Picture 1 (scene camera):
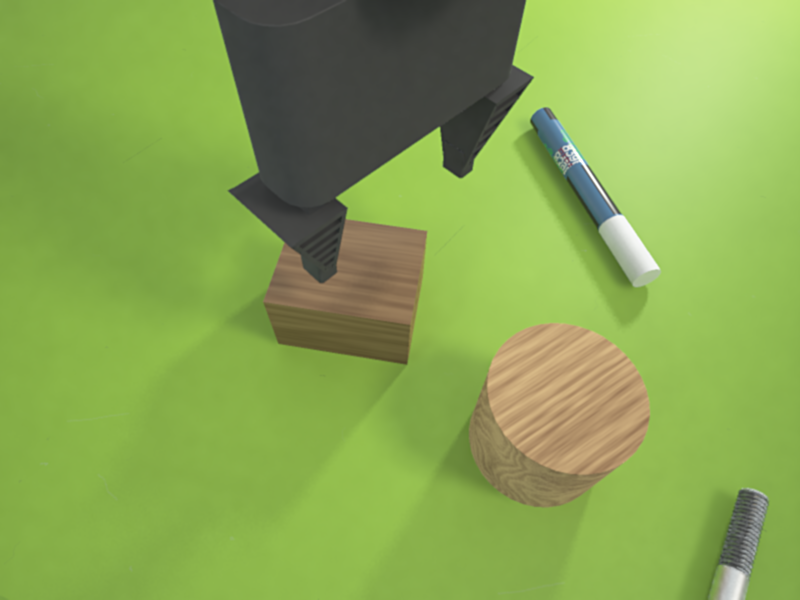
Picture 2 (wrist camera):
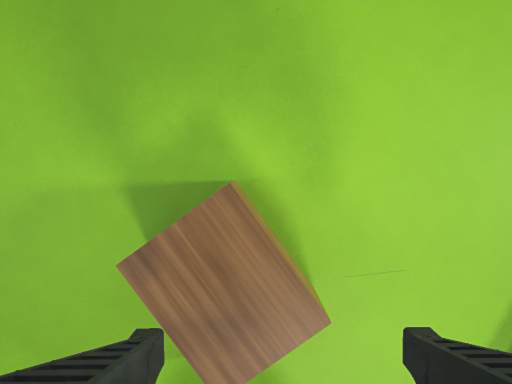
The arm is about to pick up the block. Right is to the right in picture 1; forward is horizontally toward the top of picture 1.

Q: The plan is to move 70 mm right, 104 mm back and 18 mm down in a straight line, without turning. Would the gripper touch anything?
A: Yes.
